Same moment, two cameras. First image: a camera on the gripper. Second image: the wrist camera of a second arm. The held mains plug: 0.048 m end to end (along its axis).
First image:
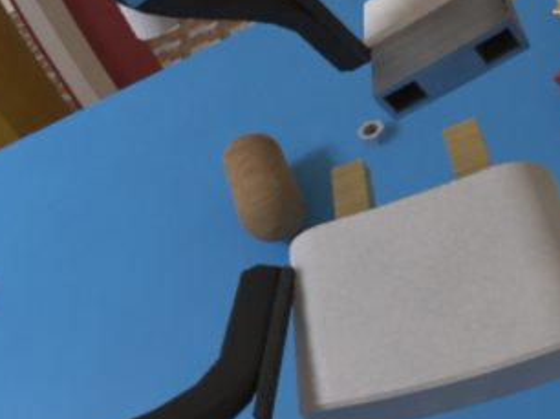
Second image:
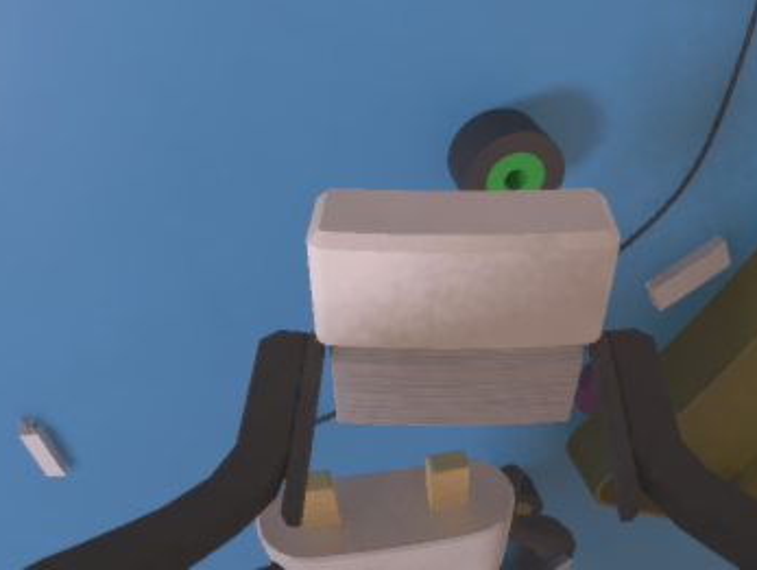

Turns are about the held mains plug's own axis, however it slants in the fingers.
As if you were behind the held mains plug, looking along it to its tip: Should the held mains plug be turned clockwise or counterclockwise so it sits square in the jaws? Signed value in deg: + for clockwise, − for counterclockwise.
21
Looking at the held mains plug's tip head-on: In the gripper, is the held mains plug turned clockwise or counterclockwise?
clockwise
